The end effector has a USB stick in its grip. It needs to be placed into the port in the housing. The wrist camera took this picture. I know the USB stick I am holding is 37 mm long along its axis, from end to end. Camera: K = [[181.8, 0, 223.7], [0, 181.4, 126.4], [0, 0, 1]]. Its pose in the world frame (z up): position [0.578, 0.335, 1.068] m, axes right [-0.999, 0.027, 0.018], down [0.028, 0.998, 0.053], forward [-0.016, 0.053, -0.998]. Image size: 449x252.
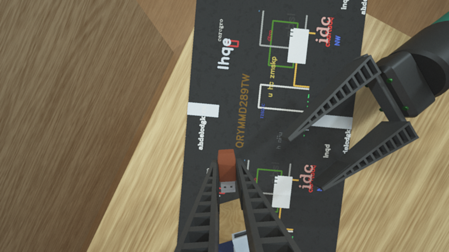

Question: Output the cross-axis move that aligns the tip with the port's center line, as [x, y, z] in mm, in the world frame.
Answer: [0.1, 0.0, 0.2]
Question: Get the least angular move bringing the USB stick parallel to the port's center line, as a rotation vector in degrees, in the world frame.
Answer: [15, 4, 13]
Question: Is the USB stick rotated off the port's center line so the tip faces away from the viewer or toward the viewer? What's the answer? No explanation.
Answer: away
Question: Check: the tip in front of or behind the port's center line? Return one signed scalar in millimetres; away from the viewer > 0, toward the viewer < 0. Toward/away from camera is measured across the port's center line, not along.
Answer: 0.2
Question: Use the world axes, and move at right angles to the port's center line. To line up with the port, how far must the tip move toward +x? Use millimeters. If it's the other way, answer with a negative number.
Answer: 0.1
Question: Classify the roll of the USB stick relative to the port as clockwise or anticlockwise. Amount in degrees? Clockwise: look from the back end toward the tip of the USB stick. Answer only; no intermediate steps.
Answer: 2 degrees clockwise
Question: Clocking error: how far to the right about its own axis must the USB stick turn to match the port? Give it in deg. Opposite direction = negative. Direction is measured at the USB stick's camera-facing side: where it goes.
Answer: 2
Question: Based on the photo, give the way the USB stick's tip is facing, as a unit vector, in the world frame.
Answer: [-0.03, 0.97, -0.26]
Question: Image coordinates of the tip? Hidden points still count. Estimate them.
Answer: (228, 190)
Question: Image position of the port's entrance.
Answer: (241, 234)
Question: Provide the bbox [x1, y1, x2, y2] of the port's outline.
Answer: [233, 230, 248, 238]
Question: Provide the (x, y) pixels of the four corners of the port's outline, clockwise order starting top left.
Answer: (233, 234), (247, 230), (248, 234), (234, 238)
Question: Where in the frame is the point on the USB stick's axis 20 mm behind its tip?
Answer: (227, 170)
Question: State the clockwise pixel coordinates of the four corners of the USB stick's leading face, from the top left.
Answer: (221, 189), (235, 188), (235, 192), (221, 193)
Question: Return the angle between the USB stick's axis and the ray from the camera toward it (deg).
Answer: 52
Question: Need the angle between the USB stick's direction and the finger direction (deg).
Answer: 90
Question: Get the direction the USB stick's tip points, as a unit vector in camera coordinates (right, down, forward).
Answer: [0.05, 0.95, 0.31]
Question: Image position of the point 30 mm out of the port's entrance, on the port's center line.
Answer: (231, 202)
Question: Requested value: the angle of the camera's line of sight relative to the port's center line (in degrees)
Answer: 56
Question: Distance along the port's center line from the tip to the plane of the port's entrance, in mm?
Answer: 40.0 mm
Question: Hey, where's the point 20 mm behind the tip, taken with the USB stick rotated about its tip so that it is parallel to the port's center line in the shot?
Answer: (221, 168)
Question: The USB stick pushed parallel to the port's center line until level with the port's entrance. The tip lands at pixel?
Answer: (241, 234)
